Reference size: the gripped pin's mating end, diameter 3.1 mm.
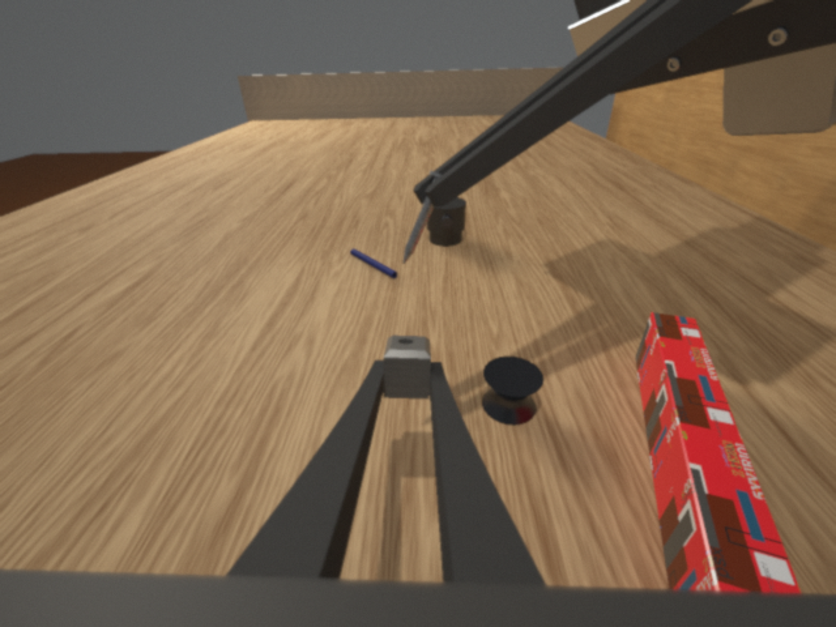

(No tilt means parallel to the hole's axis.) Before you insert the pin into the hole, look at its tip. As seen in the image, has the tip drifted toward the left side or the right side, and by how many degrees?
The left side, 22 degrees

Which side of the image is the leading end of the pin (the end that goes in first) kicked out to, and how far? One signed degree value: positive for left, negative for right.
22°

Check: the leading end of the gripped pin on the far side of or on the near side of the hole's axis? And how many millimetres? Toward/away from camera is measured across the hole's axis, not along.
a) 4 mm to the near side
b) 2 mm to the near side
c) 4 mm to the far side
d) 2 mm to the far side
a

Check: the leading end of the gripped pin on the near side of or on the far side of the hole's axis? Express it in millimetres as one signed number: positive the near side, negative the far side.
4

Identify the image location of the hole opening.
[405, 341]

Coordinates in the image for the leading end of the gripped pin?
[403, 264]

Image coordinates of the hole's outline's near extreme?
[405, 344]

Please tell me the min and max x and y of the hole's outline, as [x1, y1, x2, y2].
[398, 338, 413, 344]

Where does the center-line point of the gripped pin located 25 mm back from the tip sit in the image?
[437, 184]

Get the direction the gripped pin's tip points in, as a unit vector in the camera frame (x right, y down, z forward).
[-0.40, 0.88, 0.26]

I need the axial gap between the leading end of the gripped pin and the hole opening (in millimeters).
26 mm

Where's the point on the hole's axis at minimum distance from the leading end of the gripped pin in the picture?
[407, 262]

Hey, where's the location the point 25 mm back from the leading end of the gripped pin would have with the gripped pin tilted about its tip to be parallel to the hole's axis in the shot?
[405, 177]

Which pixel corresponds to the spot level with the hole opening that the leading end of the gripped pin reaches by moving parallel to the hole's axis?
[401, 345]
